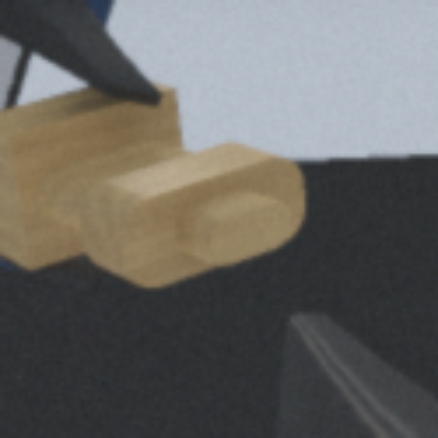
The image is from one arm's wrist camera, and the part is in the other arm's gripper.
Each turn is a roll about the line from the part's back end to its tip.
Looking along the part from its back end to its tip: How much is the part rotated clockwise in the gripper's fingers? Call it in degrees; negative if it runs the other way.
24.8
